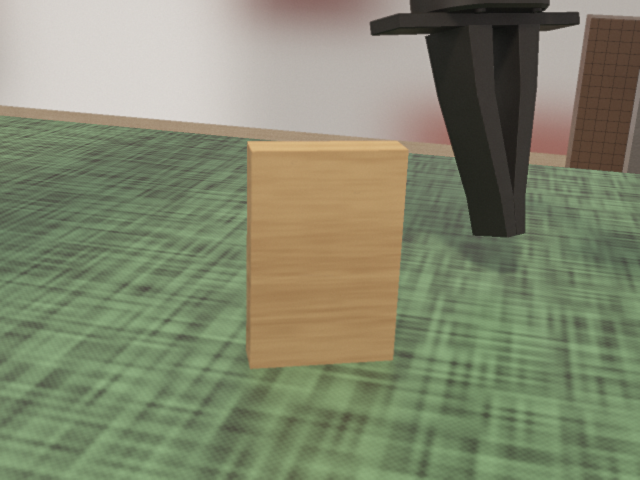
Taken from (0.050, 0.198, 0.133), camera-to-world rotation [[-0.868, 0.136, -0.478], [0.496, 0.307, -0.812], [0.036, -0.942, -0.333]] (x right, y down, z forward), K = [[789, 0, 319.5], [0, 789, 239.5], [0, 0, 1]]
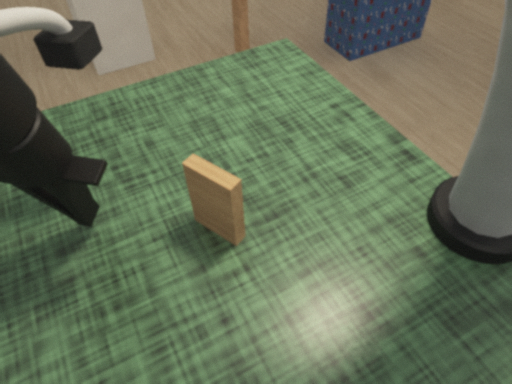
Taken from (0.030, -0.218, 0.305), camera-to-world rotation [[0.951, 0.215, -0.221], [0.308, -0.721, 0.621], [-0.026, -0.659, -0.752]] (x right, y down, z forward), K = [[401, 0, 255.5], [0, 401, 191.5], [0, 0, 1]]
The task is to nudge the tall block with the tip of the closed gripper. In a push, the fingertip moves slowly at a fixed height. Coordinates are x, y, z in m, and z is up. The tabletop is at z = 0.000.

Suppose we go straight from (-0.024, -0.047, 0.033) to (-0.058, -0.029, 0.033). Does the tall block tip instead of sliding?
No.
